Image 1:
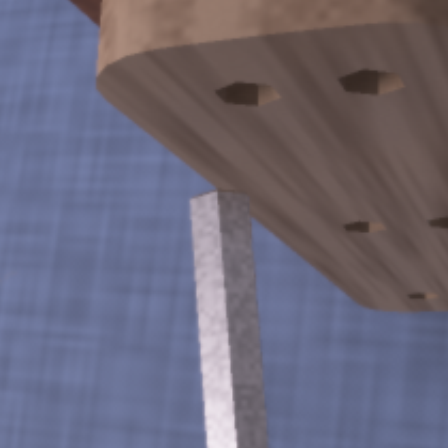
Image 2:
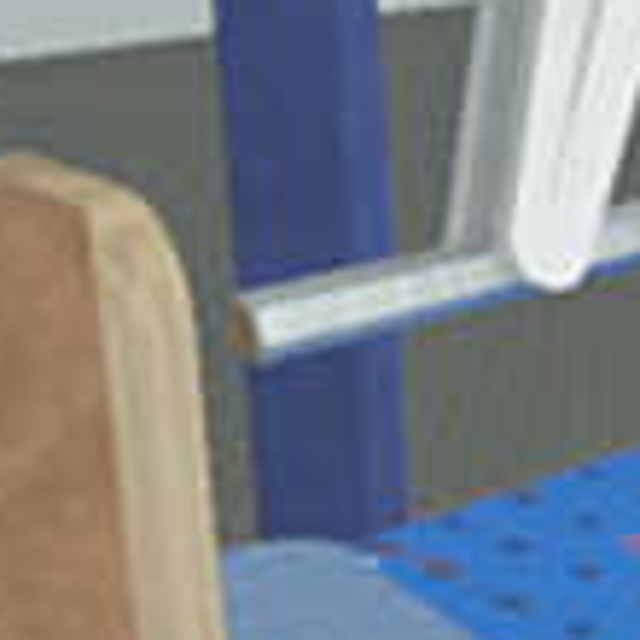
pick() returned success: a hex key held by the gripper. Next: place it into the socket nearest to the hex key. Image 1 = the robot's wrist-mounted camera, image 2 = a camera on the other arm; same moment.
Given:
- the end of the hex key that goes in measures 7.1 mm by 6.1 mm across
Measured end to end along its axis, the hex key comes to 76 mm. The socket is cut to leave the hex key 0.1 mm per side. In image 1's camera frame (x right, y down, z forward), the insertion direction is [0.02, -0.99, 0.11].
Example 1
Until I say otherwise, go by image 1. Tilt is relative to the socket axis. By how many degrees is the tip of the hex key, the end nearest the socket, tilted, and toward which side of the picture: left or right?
5.6° to the left
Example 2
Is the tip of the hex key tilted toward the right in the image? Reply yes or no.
no
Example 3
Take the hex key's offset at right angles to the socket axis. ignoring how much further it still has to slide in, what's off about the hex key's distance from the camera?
it's too far
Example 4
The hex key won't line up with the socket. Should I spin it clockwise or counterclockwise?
Spin it 14.8° counterclockwise.
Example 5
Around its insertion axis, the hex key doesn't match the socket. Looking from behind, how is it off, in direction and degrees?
Clockwise by 14.8°
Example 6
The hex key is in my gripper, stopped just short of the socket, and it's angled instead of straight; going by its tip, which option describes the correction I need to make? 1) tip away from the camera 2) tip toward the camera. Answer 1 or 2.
2
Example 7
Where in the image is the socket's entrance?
x=247, y=94
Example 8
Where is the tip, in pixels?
x=219, y=198
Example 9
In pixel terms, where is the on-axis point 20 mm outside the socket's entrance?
x=243, y=274
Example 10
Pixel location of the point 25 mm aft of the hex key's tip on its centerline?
x=237, y=429
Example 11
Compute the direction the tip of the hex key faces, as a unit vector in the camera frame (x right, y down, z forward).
[-0.08, -0.98, 0.15]
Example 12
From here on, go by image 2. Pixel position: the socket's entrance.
x=121, y=326
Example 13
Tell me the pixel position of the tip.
x=241, y=331
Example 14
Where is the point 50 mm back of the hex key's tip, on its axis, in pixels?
x=606, y=240
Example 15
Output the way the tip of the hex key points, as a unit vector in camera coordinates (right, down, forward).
[-0.67, 0.29, -0.68]
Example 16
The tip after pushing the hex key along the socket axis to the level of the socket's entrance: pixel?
x=139, y=351
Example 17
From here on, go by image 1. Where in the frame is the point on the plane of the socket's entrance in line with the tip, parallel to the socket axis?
x=222, y=103
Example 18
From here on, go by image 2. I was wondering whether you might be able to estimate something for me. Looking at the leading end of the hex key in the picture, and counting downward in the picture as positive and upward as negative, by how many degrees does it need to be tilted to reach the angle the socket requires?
-2.3°
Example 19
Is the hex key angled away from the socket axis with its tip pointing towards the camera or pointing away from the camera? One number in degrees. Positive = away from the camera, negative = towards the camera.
-5.7
